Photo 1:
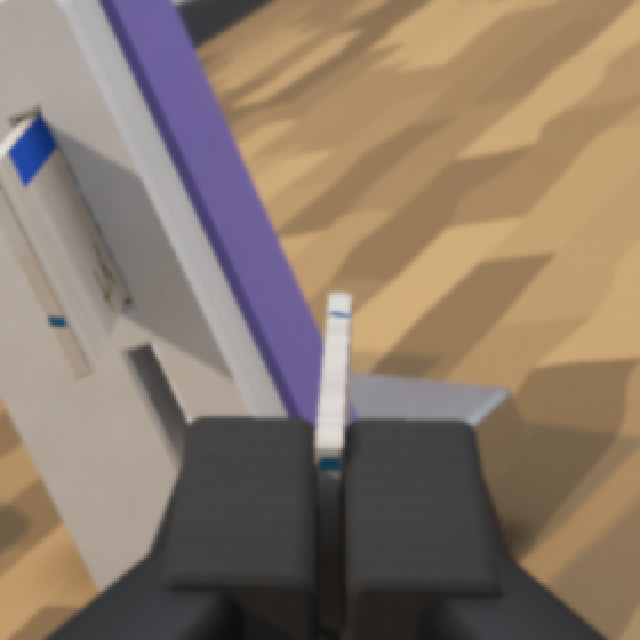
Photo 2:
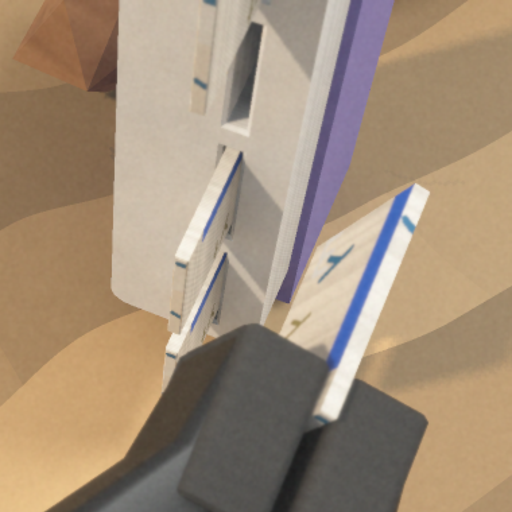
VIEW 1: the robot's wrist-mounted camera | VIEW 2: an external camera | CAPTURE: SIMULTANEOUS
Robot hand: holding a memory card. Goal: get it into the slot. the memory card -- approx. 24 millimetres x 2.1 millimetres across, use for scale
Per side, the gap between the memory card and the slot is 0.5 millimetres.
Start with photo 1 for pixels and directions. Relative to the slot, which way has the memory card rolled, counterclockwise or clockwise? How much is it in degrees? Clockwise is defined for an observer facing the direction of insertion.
Clockwise, 22°

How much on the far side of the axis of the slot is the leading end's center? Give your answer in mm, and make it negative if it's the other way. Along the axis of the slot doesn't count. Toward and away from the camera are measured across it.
-17.4

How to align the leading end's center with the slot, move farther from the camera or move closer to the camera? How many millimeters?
Farther, 17.4 mm

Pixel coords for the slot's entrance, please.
[181, 440]

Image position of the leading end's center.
[339, 401]

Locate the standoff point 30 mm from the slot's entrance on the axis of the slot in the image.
[140, 584]

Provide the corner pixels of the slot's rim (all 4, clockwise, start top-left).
[126, 354], [149, 345], [234, 523], [211, 531]

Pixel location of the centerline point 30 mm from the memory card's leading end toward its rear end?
[329, 564]

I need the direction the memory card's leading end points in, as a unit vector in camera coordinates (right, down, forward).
[0.12, -0.29, 0.95]

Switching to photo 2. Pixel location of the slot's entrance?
[242, 79]

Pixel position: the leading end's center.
[371, 219]

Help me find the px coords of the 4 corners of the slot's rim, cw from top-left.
[239, 20], [262, 27], [245, 133], [225, 126]

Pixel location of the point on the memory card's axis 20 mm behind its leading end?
[314, 353]

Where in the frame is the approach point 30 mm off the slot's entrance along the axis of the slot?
[156, 259]

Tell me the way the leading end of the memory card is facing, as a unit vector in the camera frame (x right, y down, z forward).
[0.43, -0.82, 0.37]

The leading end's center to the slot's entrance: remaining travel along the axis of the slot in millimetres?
17.4 mm

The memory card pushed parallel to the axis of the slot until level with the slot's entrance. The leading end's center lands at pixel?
[417, 111]

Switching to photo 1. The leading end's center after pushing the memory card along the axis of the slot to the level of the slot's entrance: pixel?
[344, 333]
